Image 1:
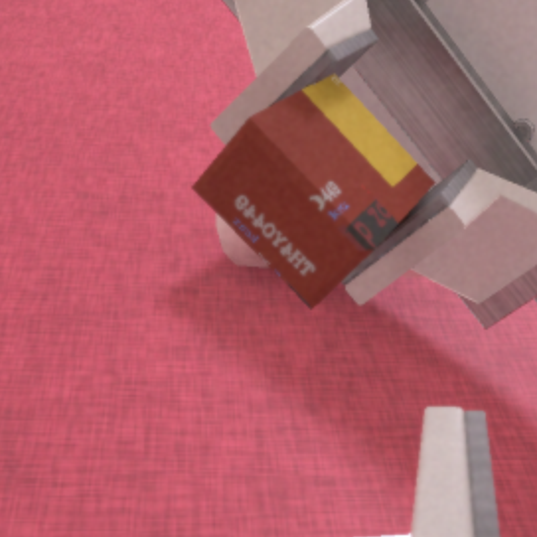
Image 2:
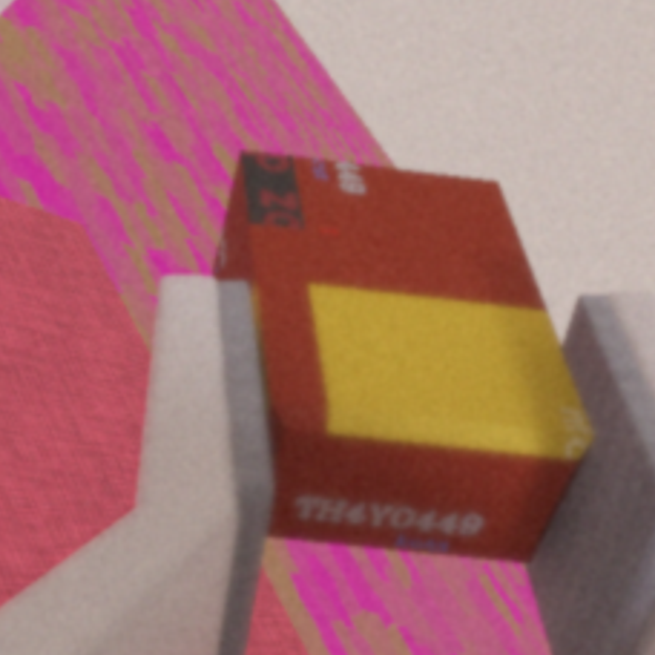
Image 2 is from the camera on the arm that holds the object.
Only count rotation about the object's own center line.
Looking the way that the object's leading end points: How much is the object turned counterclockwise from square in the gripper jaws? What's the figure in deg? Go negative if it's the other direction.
-5
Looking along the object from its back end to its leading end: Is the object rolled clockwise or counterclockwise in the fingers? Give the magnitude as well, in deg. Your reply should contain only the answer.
5 degrees clockwise
